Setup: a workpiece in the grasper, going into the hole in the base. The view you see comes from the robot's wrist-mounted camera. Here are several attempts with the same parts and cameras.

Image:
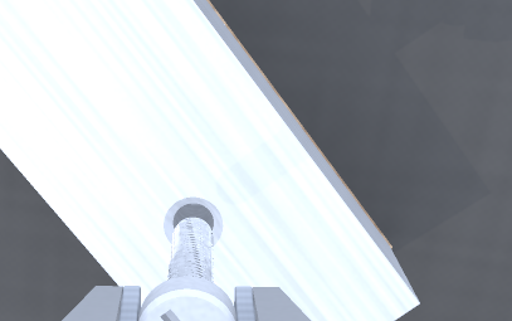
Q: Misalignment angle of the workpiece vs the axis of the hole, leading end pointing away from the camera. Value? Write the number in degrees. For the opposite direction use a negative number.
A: 0

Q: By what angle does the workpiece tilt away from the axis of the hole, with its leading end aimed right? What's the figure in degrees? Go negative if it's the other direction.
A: 0

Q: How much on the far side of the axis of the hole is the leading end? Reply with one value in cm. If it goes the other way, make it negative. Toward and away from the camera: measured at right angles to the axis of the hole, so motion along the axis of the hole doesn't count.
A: -0.16
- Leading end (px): (192, 235)

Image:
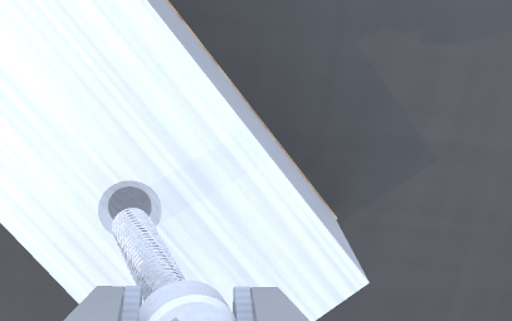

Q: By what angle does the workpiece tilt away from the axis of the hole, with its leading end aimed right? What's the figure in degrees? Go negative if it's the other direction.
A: -11

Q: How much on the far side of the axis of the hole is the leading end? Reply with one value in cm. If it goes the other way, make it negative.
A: 0.15
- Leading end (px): (131, 225)

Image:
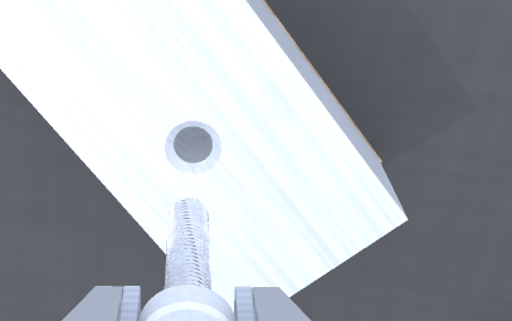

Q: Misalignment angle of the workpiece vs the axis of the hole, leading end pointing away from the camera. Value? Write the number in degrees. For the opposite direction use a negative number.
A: 0

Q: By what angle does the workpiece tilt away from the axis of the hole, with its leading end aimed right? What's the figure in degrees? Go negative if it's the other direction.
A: 0

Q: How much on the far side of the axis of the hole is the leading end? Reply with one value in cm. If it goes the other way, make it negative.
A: 0.27
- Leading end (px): (188, 215)

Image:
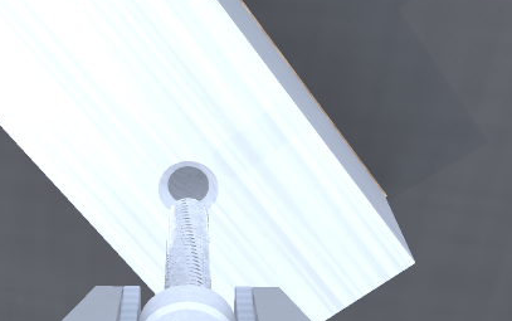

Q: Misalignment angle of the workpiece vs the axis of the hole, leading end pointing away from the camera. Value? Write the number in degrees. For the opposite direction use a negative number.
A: 0

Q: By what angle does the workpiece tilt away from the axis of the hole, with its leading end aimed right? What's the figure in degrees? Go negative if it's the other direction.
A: 0

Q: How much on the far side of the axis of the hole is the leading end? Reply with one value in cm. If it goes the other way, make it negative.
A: 0.00
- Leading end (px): (188, 215)

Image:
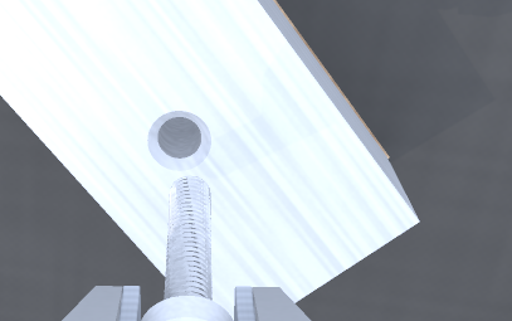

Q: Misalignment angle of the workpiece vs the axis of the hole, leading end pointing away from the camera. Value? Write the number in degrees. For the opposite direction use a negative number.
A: -9

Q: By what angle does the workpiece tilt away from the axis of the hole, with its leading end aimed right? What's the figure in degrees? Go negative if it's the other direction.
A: 0

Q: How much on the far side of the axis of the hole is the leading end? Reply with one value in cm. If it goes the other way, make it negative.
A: 0.56
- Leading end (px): (190, 192)

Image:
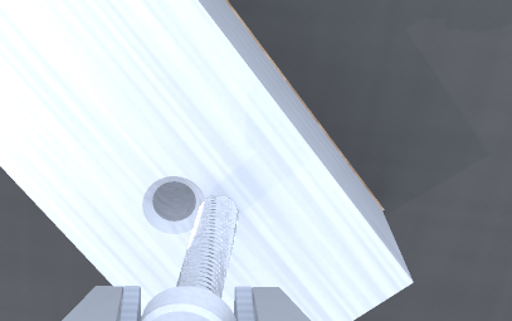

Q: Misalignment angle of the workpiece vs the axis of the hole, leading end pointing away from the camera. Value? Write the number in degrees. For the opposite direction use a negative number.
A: -1

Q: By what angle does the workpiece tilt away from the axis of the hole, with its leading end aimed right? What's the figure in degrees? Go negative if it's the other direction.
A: 8

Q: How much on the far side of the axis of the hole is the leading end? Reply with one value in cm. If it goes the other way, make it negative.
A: 0.03
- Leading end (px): (219, 212)

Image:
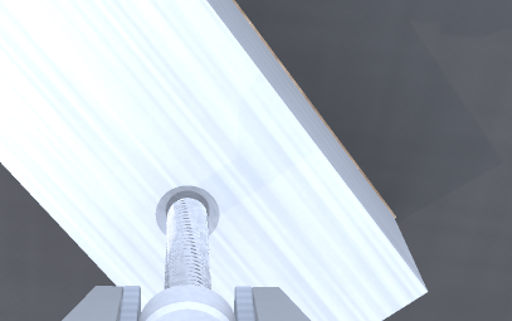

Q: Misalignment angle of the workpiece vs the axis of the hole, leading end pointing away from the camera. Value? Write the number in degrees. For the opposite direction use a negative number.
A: 0

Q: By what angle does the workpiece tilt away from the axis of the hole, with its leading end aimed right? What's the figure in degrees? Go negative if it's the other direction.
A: 0

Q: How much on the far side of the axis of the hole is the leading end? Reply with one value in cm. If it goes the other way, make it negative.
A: 0.00
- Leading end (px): (187, 215)
